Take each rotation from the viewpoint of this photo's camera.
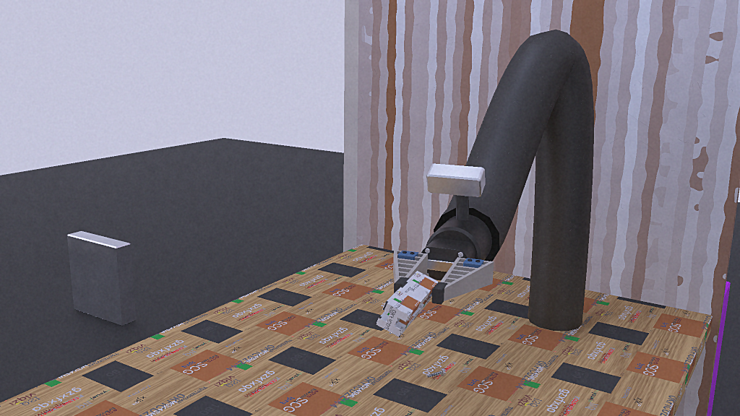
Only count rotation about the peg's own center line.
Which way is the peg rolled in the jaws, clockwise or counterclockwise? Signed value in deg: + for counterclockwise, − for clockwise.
-21
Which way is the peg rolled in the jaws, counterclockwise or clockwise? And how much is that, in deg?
21° clockwise
